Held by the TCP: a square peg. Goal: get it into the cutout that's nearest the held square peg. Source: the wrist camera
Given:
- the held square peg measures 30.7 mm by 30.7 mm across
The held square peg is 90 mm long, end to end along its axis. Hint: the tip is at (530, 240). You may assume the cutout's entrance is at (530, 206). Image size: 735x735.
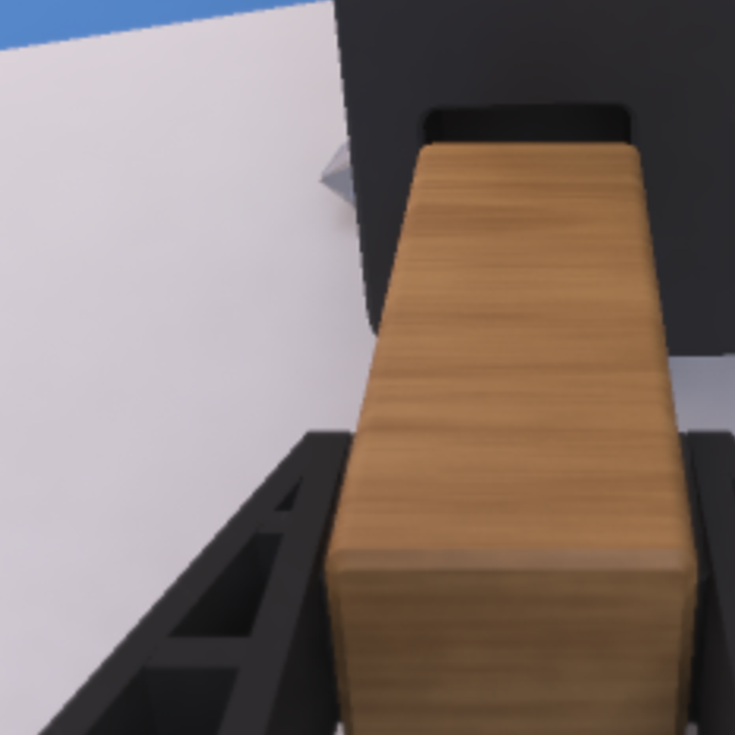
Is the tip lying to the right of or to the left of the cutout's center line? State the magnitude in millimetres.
0.2 mm right
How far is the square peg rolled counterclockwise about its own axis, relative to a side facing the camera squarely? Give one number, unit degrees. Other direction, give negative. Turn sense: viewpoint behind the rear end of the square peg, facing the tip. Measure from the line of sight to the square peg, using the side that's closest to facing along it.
2
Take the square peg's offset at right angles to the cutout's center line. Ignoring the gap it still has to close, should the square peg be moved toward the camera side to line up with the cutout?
No
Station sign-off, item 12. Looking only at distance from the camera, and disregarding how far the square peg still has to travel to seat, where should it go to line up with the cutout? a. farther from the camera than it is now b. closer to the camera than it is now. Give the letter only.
a
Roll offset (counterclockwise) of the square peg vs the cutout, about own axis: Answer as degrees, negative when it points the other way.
-2
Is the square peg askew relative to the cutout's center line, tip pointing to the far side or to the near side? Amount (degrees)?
0 degrees
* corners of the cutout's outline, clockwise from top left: (421, 112), (631, 107), (631, 293), (436, 297)
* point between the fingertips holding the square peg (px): (520, 502)
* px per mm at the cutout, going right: 6.3
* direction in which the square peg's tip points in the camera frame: [0.00, -0.49, 0.87]
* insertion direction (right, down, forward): [0.00, -0.49, 0.87]
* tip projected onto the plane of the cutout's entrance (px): (532, 185)
